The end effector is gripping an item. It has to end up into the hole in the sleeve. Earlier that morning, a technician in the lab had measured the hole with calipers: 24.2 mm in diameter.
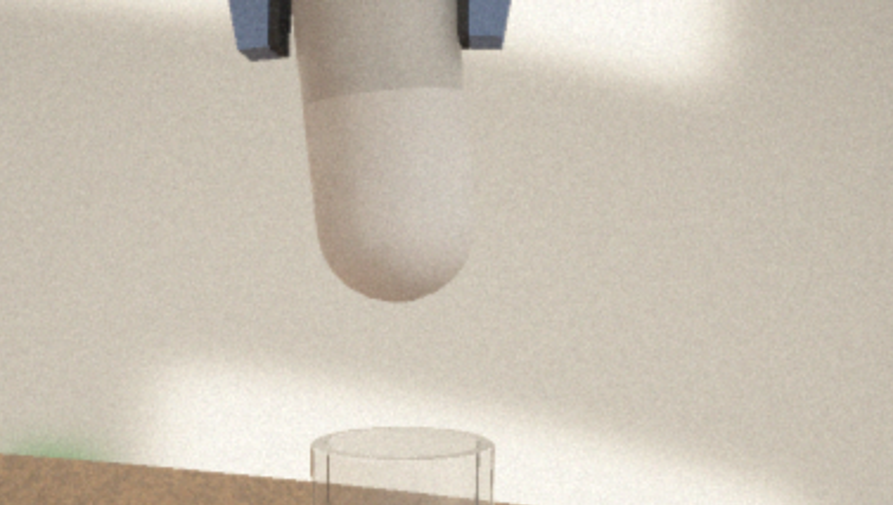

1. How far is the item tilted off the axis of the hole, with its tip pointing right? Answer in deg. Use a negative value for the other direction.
5
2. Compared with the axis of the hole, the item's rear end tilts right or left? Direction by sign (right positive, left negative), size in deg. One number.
-5
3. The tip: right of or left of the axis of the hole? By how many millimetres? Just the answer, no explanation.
0.0 mm
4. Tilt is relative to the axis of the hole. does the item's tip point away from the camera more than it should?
yes
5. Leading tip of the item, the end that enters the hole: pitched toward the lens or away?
Away
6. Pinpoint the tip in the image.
(403,299)
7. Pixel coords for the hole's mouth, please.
(402,441)
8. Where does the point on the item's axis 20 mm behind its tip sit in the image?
(390,165)
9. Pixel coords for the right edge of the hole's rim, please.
(479,441)
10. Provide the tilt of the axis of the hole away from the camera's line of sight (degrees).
79
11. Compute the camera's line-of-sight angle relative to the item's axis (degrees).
81
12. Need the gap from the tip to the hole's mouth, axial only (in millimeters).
22.2
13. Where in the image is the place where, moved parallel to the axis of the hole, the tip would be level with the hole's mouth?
(402,447)
